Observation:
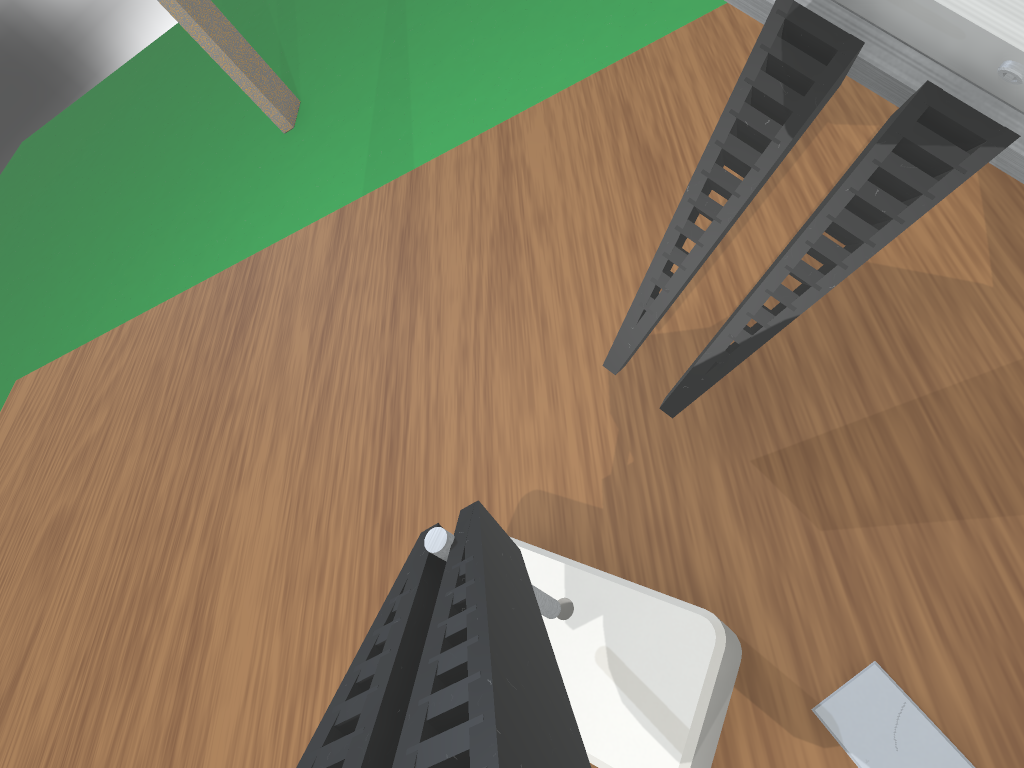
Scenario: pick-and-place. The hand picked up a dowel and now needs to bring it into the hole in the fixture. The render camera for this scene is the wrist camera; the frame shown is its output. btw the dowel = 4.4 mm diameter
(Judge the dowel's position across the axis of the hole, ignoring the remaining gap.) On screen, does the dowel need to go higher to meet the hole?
Yes
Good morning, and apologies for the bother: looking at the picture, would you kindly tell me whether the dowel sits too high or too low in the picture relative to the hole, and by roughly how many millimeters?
Too low, by 1.2 mm
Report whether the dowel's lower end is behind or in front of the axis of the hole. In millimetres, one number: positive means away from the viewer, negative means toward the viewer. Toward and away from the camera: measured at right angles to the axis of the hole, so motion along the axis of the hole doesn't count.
-1.4
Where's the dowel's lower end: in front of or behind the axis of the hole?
In front
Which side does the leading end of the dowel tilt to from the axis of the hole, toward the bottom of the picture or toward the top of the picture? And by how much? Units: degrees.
2° down
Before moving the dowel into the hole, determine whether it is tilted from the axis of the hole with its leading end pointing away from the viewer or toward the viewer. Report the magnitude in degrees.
2° away
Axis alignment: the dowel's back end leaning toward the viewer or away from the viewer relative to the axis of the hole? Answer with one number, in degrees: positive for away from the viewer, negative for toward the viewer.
-2
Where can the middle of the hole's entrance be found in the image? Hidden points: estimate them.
x=563, y=608
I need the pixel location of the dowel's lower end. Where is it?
x=551, y=608
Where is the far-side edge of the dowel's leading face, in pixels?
x=543, y=604
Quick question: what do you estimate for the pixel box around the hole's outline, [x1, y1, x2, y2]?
[554, 597, 573, 620]
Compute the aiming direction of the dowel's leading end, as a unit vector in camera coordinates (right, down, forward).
[0.43, 0.50, 0.75]
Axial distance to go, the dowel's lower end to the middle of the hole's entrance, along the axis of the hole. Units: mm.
8.2 mm
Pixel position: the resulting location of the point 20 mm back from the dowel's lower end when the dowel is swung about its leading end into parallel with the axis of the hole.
x=509, y=587
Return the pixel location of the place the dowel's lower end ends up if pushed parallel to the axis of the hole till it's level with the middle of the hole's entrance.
x=566, y=616
